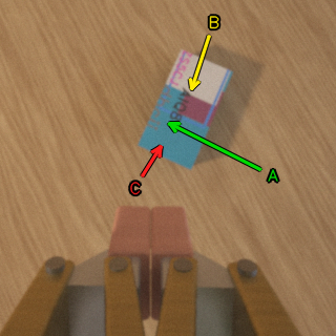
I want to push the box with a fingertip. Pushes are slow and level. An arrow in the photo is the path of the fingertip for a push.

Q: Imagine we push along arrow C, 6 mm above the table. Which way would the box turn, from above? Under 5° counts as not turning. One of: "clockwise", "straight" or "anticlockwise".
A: straight
